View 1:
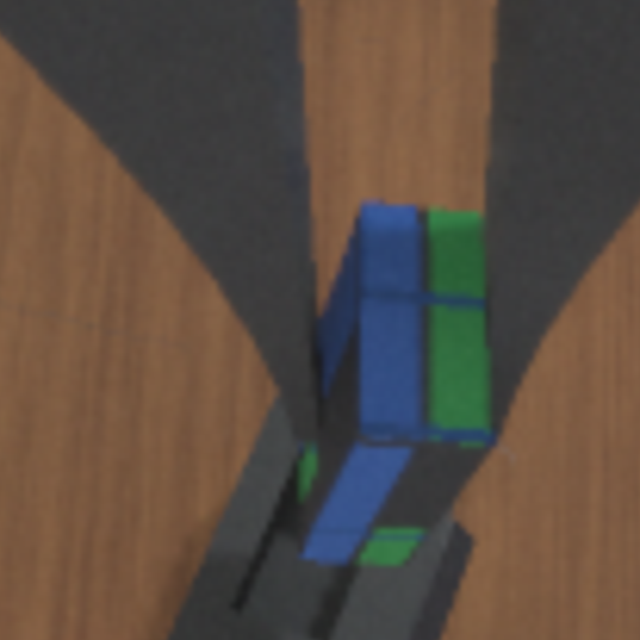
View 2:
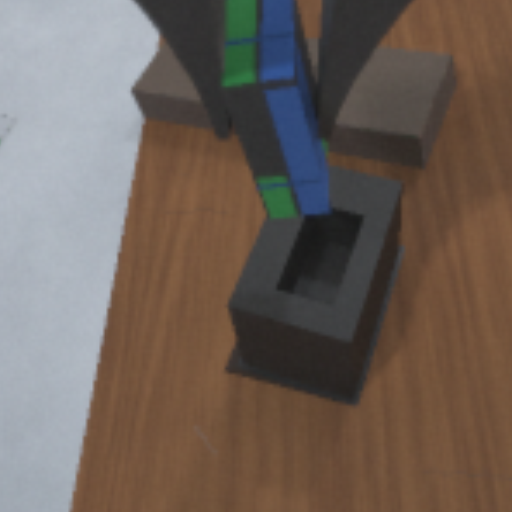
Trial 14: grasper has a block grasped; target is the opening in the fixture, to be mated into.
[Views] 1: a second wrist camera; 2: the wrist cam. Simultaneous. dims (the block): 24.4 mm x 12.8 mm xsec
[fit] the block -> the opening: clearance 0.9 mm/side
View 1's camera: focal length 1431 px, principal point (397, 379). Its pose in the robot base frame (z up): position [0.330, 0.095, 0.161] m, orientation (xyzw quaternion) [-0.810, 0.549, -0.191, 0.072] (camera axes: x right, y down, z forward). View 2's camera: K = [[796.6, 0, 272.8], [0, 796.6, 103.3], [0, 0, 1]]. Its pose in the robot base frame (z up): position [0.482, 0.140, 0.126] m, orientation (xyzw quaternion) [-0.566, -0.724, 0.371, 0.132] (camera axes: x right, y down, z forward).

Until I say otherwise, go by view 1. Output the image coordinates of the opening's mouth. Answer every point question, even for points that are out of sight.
(314, 542)
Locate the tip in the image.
(354, 464)
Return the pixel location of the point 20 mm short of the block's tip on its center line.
(385, 402)
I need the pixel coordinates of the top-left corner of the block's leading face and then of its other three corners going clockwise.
(303, 367), (405, 375), (406, 565), (298, 560)
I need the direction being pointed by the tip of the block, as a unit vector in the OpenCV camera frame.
[-0.20, 0.39, 0.90]
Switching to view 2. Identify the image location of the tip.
(297, 167)
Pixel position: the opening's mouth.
(321, 251)
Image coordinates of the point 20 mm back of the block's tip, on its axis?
(280, 107)
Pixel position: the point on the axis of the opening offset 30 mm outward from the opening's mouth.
(314, 178)
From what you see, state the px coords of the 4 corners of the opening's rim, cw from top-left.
(310, 201), (365, 215), (333, 306), (275, 289)
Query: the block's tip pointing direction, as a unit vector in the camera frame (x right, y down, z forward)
[0.20, 0.65, 0.74]
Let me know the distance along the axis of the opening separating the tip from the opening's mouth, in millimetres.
34
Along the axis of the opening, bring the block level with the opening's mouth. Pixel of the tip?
(307, 252)
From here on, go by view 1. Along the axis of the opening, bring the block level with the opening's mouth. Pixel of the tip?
(338, 543)
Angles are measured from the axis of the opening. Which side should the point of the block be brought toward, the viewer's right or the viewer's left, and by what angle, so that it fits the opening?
The viewer's right, 6°
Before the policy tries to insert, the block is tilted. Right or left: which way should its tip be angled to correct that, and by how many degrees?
Right, 6 degrees
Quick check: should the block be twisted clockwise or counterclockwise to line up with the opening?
clockwise
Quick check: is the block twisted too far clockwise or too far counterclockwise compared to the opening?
counterclockwise
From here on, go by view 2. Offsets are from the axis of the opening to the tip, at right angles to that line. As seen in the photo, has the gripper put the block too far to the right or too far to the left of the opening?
It has put it too far to the left.
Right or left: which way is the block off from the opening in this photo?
It's off to the left.
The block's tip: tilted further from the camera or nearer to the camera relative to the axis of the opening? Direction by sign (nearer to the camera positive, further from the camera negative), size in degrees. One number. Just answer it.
0
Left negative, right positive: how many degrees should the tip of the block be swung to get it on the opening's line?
-6°
